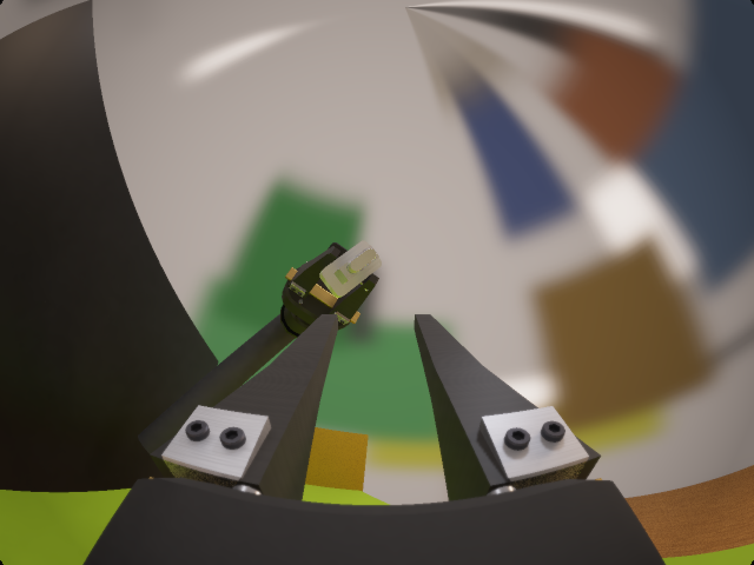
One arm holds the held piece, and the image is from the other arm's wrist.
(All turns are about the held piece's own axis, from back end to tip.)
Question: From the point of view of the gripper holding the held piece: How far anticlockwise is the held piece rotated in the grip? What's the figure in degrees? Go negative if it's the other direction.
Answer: 19

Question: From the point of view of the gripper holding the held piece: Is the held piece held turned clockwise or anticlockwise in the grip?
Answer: anticlockwise

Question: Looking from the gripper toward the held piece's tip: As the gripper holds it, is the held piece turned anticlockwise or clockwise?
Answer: anticlockwise

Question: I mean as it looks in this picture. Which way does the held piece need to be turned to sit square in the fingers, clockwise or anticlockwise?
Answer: anticlockwise
